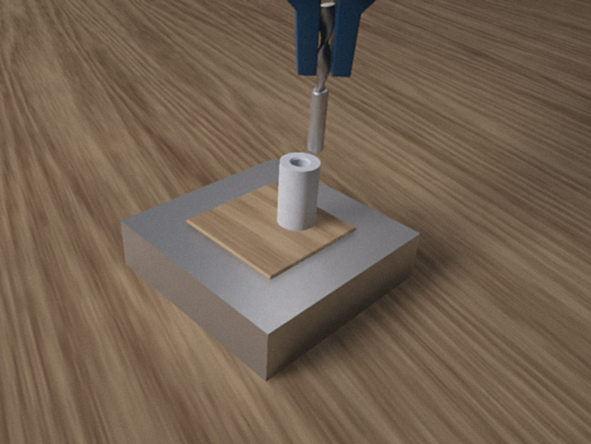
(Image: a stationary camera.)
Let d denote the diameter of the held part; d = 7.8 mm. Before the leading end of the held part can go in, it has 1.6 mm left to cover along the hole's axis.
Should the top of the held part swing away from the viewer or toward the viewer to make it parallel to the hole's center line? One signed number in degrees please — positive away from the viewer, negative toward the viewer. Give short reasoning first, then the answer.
If it were straight, the held part would be seen about 64° from end-on
It's seen about 60° from end-on
Its top leans 64 - 60 = 4° toward the viewer, so its leading end points away from the viewer
Answer: +4
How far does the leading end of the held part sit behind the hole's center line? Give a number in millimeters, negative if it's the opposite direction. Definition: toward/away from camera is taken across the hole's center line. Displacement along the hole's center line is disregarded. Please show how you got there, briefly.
Leading end at [315, 149], hole at [300, 161]
Gap along the axis ≈ 1.6 mm
Pushed straight in, it lands at [314, 152]
Its miss has a component of 9.9 px away from the viewer
Scale that way ≈ 0.97 px/mm
Offset = 9.9 / 0.97 = 10.2 mm
Answer: +10.2
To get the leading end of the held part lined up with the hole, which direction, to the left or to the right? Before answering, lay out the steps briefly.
Leading end at [315, 149], hole at [300, 161]
Gap along the axis ≈ 1.6 mm
Pushed straight in, it lands at [314, 152]
Its miss has a component of 14.1 px to the right
Scale that way ≈ 2.12 px/mm
Offset = 14.1 / 2.12 = 6.7 mm
Answer: Left
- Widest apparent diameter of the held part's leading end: 13 px
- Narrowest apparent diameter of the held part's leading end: 7 px
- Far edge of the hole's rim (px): [300, 157]
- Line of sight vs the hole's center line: 63°
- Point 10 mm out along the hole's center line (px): [301, 142]
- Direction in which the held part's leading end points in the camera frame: [-0.06, 0.81, 0.59]
